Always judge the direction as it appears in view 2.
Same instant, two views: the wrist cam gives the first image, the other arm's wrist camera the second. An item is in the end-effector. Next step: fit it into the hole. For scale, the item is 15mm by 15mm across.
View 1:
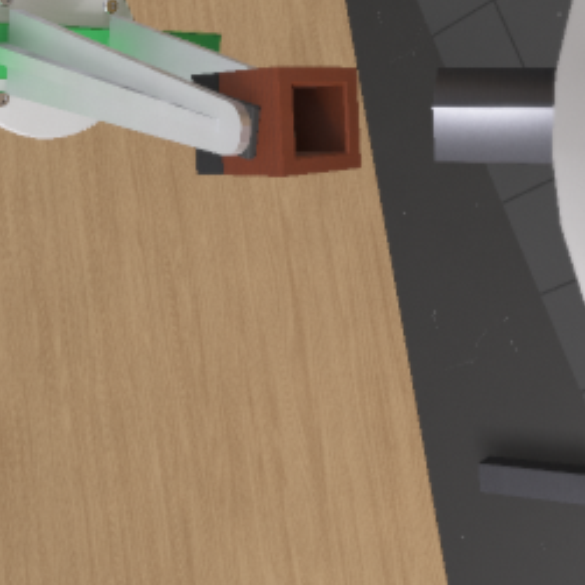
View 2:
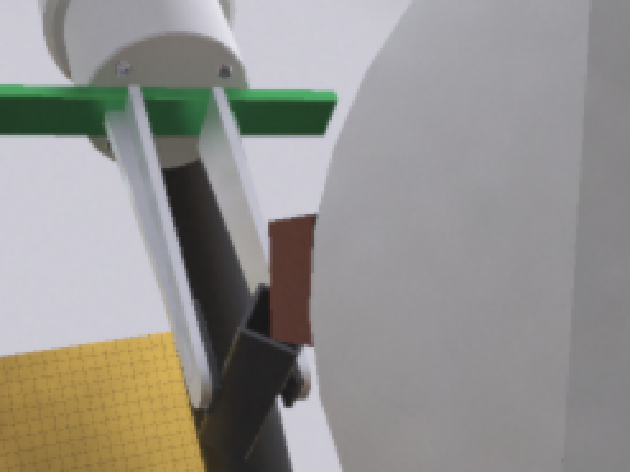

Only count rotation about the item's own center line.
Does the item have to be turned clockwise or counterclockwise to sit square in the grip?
counterclockwise
